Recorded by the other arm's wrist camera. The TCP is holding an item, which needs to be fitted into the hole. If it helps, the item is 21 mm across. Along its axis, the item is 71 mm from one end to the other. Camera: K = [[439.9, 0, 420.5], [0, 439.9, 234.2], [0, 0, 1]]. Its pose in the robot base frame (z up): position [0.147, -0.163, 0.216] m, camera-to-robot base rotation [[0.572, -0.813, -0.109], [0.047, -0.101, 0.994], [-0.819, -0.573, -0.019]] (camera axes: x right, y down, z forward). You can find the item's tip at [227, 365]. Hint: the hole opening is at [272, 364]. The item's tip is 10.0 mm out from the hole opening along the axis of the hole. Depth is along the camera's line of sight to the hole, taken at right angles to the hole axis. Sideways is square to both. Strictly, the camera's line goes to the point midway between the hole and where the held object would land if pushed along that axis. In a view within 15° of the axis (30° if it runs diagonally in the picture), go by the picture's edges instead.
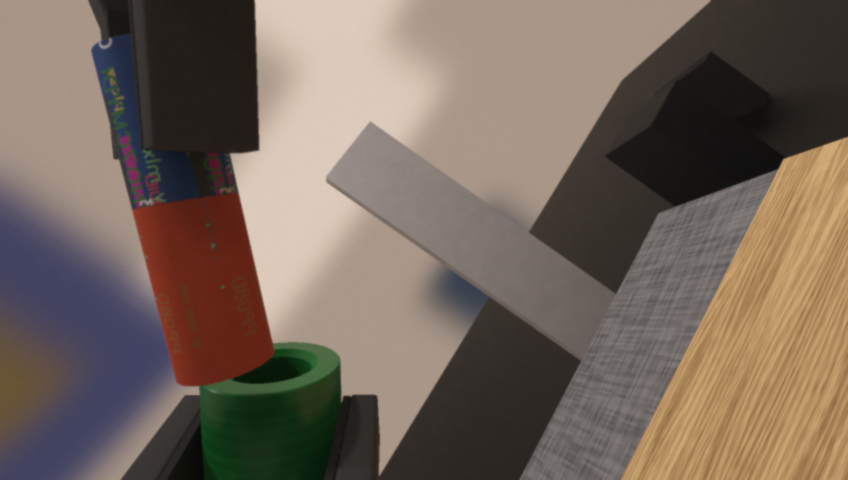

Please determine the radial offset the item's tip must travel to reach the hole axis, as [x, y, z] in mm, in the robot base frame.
[0.3, 24.9, -0.4]
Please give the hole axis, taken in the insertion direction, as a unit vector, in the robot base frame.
[-0.82, 0.00, -0.58]
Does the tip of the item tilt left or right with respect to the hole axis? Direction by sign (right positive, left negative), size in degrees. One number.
9.5
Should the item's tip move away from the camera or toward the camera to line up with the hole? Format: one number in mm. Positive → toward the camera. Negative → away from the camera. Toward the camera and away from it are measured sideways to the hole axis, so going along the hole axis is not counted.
-22.5
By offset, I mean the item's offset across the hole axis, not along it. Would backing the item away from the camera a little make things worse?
No
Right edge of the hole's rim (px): [311, 359]
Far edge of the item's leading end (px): [229, 351]
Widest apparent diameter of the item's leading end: 103 px
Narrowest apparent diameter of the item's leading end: 28 px
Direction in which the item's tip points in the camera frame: [0.17, 0.98, 0.12]
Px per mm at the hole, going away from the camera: 1.3
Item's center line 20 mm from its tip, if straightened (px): [223, 279]
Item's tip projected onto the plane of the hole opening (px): [229, 406]
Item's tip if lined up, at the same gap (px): [271, 330]
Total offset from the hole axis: 24.9 mm
